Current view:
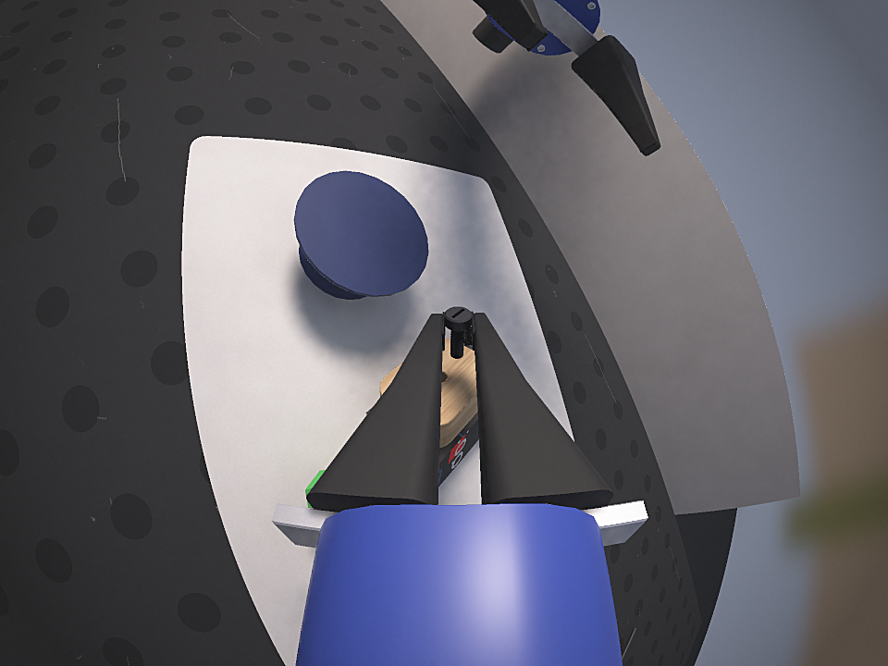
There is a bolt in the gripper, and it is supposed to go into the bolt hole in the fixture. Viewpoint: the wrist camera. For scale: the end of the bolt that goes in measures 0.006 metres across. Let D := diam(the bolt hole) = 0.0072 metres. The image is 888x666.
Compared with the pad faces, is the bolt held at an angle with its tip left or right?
Left
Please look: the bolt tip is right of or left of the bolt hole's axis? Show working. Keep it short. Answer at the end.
Tip at (456, 354), bolt hole at (439, 376)
Gap along the axis ≈ 12.6 mm
Pushed straight in, it lands at (454, 374)
Its miss has a component of 14.9 px right
Scale that way ≈ 2.15 px/mm
Offset = 14.9 / 2.15 = 6.9 mm
Final answer: Right
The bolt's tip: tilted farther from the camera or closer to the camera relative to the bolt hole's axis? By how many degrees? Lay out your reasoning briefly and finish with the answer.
Tip at (456, 354)
20 mm back along its center line: (458, 318)
If it were straight, that would be at (460, 318)
The difference has a component of 0.6 px farther from the camera
At about 1.45 px/mm, that's 0.6 / 1.45 = 0.4 mm
Its tail end leans asin(0.4 / 20) = 1° that way, so its tip points closer to the camera
Final answer: Closer, 1°
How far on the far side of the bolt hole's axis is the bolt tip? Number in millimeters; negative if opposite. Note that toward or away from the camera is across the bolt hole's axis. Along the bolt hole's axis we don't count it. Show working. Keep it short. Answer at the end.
Tip at (456, 354), bolt hole at (439, 376)
Gap along the axis ≈ 12.6 mm
Pushed straight in, it lands at (454, 374)
Its miss has a component of 3.1 px farther from the camera
Scale that way ≈ 1.53 px/mm
Offset = 3.1 / 1.53 = 2.0 mm
Final answer: +2.0
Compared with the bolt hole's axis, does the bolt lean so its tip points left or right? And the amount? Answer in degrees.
Right, 3°
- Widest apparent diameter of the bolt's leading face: 13 px
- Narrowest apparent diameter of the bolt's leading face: 8 px
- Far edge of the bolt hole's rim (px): (440, 370)
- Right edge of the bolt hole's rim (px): (447, 377)
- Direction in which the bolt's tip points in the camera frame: [-0.01, 0.79, 0.61]
